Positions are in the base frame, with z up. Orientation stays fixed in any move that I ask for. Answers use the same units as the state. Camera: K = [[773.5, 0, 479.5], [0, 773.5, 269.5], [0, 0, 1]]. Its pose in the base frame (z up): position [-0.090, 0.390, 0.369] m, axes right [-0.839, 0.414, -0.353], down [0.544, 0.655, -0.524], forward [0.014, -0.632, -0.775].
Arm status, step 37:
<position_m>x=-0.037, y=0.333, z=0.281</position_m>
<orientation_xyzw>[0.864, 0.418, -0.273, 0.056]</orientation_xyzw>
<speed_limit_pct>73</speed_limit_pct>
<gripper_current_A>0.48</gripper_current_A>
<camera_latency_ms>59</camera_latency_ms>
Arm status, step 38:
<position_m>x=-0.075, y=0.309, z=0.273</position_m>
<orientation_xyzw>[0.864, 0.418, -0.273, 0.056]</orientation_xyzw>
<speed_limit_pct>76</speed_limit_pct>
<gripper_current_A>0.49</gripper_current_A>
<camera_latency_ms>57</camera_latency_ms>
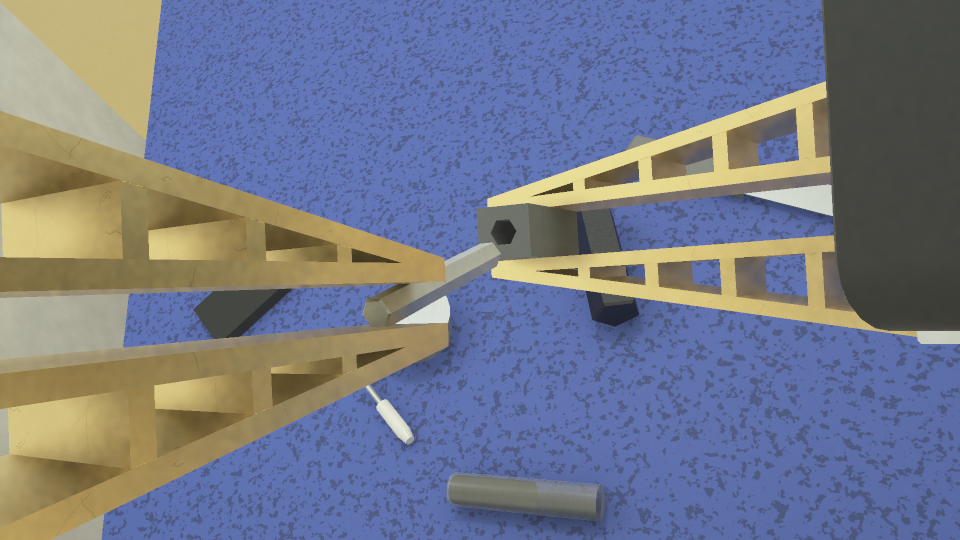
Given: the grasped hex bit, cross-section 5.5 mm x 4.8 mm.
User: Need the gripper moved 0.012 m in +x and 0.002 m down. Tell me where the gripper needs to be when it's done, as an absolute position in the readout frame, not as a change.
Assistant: x=-0.063, y=0.309, z=0.271
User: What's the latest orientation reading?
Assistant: [0.864, 0.418, -0.273, 0.056]
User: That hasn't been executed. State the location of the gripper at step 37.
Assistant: x=-0.037, y=0.333, z=0.281
